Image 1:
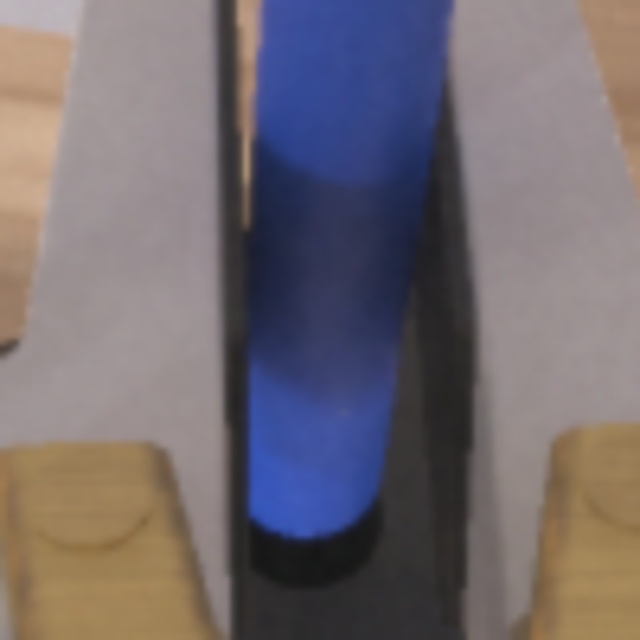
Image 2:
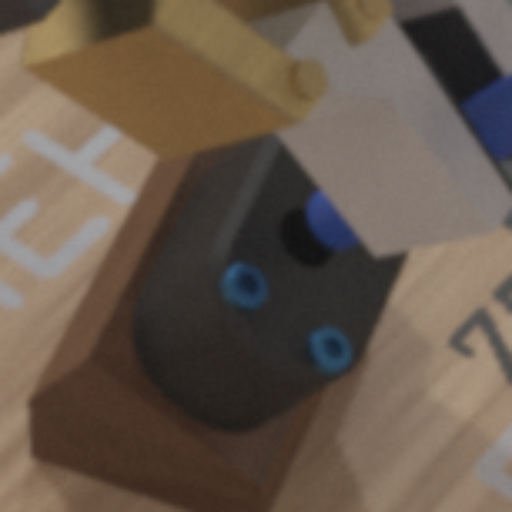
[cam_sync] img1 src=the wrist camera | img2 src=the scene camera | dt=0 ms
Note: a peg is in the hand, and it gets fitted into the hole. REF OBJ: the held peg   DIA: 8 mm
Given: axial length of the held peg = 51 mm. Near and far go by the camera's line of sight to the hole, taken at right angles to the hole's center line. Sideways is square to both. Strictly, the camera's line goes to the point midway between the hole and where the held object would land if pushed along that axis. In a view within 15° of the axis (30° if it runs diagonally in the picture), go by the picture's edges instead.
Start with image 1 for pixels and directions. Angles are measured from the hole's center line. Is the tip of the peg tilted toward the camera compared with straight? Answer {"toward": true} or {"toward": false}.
{"toward": true}
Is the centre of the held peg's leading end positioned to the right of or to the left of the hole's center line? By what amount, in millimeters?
0 mm
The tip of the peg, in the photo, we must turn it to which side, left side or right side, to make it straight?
right
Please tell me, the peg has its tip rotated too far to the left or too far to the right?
Too far to the left.
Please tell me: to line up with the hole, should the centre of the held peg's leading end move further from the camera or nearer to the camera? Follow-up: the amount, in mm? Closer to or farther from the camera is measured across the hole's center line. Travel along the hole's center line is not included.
0 mm
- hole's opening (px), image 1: x=306, y=515
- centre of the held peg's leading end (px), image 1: x=304, y=464
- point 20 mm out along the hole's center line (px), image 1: x=306, y=347
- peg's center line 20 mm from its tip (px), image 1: x=326, y=272
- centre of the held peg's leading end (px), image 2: x=335, y=219
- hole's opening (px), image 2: x=307, y=238
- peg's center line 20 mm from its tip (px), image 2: x=426, y=164
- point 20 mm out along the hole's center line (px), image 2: x=395, y=176
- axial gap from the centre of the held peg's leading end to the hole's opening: 6 mm
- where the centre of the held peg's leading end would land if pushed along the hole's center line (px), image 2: x=307, y=238
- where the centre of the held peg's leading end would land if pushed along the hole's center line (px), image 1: x=304, y=513
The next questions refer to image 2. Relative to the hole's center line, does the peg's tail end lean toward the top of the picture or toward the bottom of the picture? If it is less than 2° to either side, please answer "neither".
down
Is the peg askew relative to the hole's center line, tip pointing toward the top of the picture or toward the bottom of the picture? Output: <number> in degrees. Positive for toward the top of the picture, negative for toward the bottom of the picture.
2
